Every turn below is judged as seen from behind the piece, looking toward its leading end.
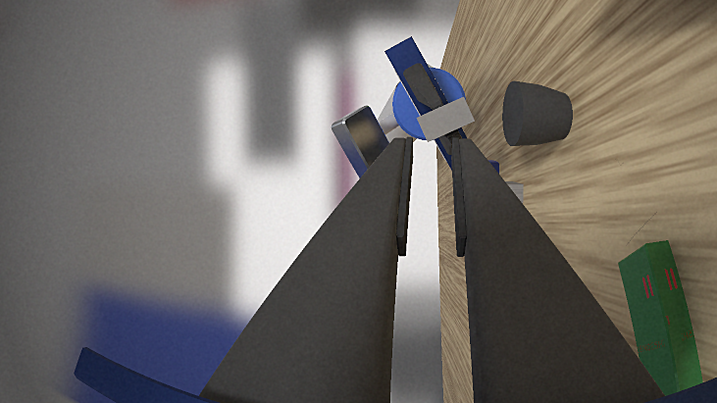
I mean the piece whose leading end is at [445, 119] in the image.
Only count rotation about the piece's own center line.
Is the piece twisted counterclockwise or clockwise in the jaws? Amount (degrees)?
counterclockwise, 4.9°
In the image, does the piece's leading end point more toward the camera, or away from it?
toward
